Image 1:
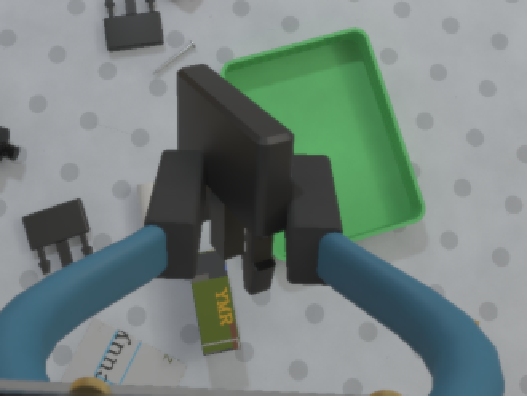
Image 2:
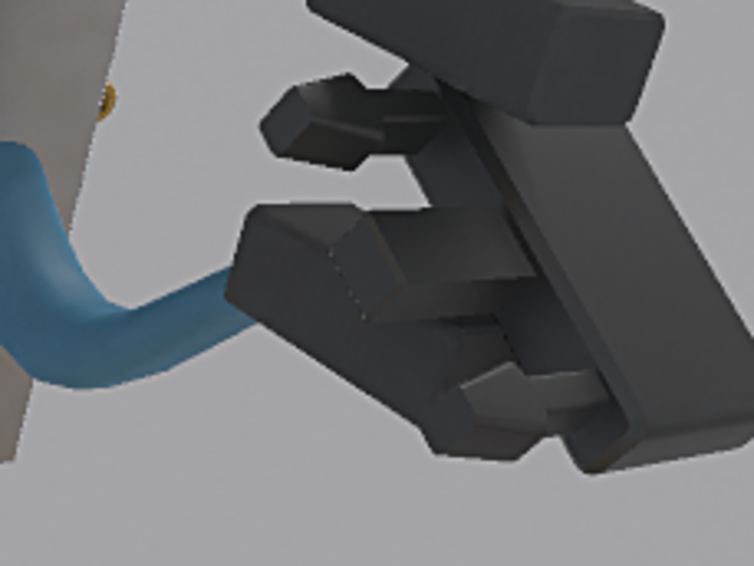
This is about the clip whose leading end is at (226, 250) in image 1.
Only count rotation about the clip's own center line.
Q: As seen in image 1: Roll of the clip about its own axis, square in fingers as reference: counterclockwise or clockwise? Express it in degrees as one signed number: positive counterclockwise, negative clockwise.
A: 30

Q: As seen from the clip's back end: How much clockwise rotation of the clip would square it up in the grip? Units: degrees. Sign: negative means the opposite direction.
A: 30

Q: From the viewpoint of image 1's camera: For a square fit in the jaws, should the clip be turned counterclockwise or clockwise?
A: Clockwise
